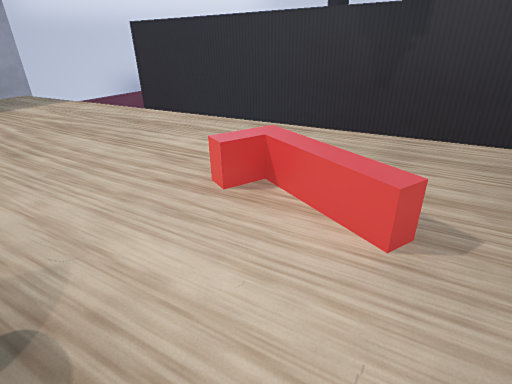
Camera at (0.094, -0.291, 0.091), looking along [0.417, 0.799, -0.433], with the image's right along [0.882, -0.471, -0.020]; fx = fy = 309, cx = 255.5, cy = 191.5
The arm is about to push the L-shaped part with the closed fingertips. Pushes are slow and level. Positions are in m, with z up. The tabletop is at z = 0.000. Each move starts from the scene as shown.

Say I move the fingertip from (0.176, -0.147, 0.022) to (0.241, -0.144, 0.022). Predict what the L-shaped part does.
It slides, and turns counterclockwise by about 30° (seen from above).

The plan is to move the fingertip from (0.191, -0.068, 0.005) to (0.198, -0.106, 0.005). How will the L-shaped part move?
It slides along with almost no turn.

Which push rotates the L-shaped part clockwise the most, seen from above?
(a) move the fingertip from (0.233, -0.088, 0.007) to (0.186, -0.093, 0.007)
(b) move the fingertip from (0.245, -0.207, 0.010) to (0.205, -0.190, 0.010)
(b)

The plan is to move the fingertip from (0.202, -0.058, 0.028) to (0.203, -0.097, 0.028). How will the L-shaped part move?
It slides along with almost no turn.

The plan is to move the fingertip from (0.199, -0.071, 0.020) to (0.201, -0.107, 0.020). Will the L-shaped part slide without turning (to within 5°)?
Yes

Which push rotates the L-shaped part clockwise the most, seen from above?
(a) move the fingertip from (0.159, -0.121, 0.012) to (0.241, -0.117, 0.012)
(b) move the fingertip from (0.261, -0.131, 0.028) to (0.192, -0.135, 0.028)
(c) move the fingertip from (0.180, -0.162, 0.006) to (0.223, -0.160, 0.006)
(a)
